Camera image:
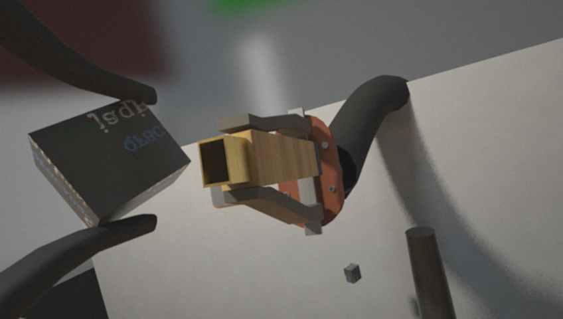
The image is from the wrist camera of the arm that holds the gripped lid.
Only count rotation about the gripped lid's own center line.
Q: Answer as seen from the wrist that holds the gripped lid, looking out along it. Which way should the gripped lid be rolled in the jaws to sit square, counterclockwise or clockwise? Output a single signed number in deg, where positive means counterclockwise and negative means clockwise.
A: -26
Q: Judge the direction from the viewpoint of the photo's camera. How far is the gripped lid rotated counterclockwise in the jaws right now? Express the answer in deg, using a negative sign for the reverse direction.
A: 26
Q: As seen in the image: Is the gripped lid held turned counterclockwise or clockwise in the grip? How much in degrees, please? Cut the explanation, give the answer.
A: 26° counterclockwise
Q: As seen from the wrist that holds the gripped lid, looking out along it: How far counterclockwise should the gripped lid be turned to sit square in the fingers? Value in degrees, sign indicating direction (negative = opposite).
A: -26
